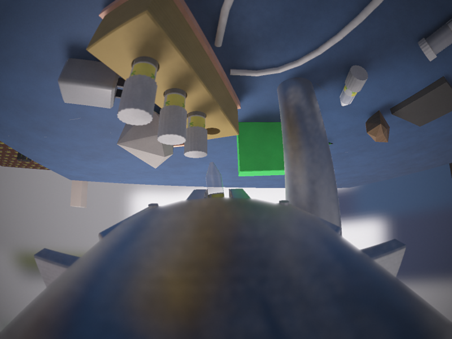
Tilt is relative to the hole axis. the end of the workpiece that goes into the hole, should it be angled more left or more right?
right

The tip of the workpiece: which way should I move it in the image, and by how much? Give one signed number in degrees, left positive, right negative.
-6.6°
